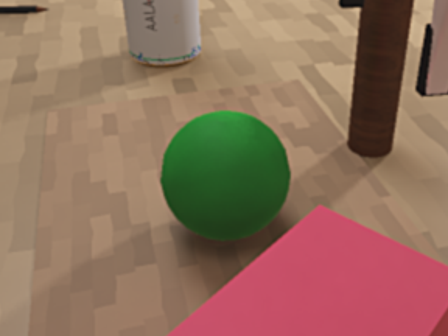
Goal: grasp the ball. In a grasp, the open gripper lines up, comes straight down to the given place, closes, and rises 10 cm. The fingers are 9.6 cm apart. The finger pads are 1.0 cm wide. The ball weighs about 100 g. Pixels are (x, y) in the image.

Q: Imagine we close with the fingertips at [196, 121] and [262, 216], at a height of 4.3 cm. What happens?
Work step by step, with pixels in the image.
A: Way in: clear.
The fingers overlap it by 2.6 cm from their tips.
Width at the pads: 6.5 cm
Once gripped, the pads press on it about 10° from head-on.
Weight: about 100 g
Center of mass: [226, 174], 0.2 cm horizontally from the middle of where it's gripped
The pads can hold that.
Answer: It's held firmly, and lifts cleanly.
